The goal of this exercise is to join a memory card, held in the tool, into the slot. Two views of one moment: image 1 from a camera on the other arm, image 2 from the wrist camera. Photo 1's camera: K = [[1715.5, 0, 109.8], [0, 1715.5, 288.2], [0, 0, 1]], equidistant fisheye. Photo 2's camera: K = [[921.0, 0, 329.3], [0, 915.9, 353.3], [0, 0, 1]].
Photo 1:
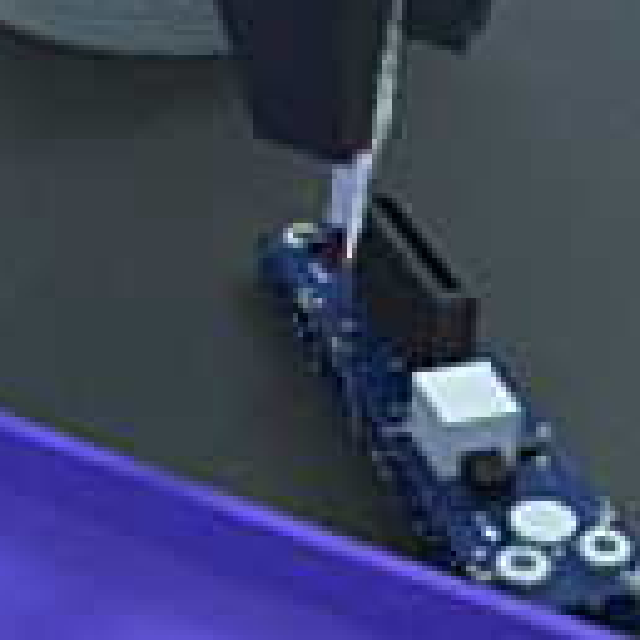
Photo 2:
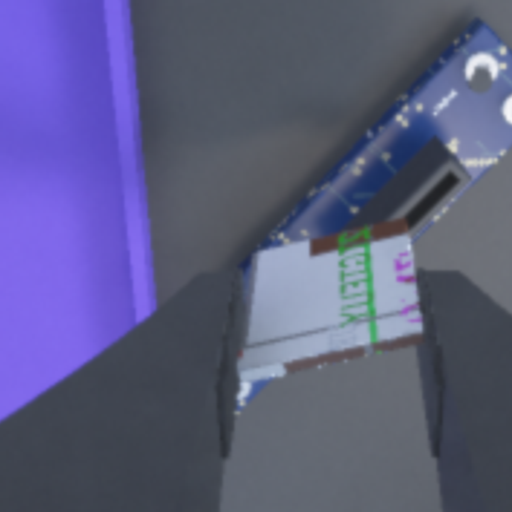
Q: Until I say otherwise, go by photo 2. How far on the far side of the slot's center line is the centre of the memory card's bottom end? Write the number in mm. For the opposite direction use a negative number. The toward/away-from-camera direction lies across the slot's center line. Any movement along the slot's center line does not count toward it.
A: -6
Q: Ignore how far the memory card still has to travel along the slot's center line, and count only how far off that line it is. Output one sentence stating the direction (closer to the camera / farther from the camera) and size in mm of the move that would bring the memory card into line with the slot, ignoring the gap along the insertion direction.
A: Move it 6 mm farther from the camera.
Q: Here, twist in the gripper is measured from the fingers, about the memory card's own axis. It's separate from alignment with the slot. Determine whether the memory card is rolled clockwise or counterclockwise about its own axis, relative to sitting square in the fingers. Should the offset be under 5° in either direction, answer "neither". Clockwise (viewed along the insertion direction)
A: counterclockwise
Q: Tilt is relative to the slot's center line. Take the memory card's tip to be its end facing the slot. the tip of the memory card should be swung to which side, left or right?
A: left
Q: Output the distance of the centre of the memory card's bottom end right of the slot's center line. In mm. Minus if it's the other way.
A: -11
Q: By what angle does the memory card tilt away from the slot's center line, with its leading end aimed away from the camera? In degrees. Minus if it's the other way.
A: -3.7
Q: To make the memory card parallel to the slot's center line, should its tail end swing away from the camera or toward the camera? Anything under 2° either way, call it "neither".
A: toward
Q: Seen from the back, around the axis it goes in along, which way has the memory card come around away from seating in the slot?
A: Clockwise
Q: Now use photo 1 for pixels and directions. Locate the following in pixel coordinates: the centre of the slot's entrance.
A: (415, 241)
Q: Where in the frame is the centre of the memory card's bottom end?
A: (357, 211)
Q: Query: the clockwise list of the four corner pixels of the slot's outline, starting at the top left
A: (369, 197), (388, 195), (464, 289), (443, 292)
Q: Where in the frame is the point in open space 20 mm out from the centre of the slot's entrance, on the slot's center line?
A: (423, 88)
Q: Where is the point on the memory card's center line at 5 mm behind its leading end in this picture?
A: (360, 174)
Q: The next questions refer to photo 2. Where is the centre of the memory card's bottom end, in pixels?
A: (329, 240)
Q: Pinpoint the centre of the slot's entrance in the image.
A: (401, 228)
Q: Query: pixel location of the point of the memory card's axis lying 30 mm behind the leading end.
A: (330, 348)
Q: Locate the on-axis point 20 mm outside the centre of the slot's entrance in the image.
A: (422, 277)
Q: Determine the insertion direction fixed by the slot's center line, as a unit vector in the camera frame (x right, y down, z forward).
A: [-0.08, -0.48, 0.87]
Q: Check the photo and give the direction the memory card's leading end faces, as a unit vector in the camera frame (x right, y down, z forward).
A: [0.00, -0.56, 0.83]
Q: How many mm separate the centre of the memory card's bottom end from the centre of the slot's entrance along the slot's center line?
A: 9 mm
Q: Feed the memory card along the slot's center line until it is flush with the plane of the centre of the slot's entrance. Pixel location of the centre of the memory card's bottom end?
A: (325, 219)
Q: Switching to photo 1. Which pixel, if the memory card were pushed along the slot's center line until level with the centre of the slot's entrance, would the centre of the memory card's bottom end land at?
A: (354, 282)
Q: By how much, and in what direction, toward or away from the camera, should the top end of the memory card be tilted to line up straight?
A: 6.5° away from the camera
